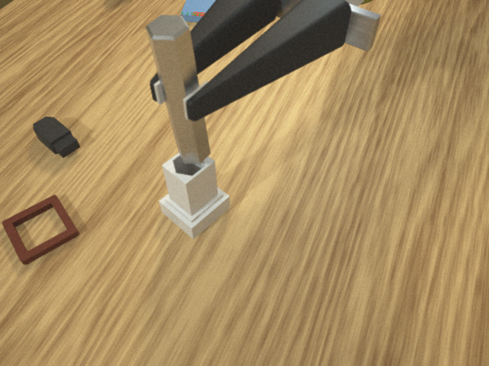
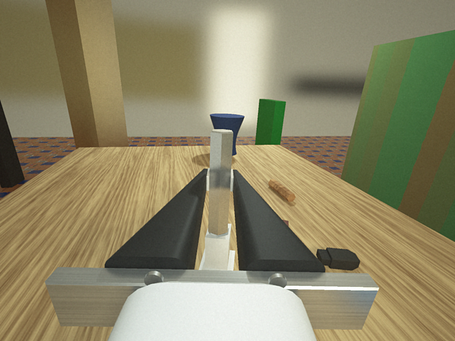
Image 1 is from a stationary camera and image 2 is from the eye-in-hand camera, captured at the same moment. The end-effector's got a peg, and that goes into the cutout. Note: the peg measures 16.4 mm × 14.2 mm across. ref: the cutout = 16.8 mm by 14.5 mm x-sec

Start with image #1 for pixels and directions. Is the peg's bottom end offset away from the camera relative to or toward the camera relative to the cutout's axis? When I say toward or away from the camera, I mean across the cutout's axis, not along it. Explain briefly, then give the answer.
Image #1: tip at (194, 153), cutout at (188, 163)
Image #2: tip at (217, 229), cutout at (218, 230)
Let g be the gap along the axis, d the offset away from image #1's camera, and s the offset to the right in image #1
s ≈ 3.8 mm
In image #1 it looks 4.2 mm out along the axis: 0.66 g + 0.75 d - 0.01 s = 4.2
In image #2 it looks 0.3 mm out along the axis: 0.81 g - 0.4 d - 0.43 s = 0.3
Solving: g = 3.6 mm, d = 2.5 mm
Answer: Away
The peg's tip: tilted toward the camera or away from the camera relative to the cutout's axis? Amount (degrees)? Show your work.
If it were straight, the peg would be seen about 42° from end-on
It's seen about 40° from end-on
Its back end leans 42 - 40 = 2° toward the camera, so its tip points away from the camera
Answer: Away, 2 degrees
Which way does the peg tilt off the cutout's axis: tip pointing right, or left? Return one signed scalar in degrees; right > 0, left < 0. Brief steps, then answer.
Tip at (194, 153)
50 mm back along its center line: (177, 75)
If it were straight, that would be at (183, 72)
The difference has a component of 5.8 px left
At about 2.47 px/mm, that's 5.8 / 2.47 = 2.3 mm
Its back end leans asin(2.3 / 50) = 3° that way, so its tip points right
Answer: 3
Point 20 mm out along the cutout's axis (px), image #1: (183, 135)
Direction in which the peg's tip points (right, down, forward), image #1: [0.04, 0.58, 0.82]
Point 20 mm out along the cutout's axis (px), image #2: (219, 207)
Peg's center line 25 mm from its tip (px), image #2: (219, 199)
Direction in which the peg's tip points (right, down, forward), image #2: [-0.05, 0.95, 0.30]
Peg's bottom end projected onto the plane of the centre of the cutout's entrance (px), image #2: (217, 233)
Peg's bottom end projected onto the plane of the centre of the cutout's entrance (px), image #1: (195, 158)
